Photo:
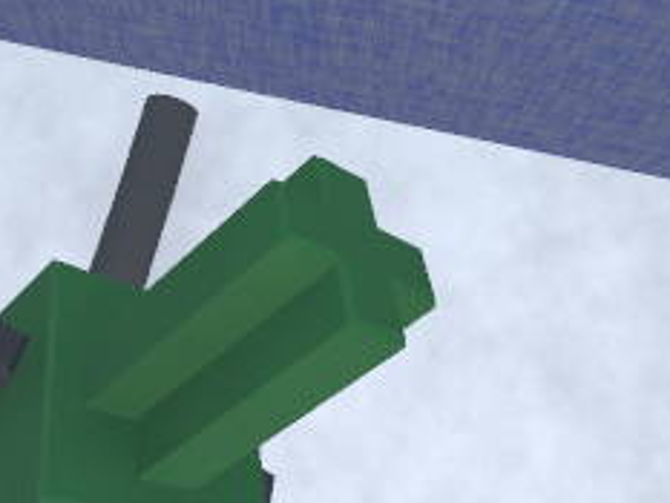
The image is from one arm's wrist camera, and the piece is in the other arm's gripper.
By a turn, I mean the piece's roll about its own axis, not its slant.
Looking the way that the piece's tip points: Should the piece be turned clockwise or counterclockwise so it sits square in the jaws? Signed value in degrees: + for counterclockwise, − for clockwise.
17
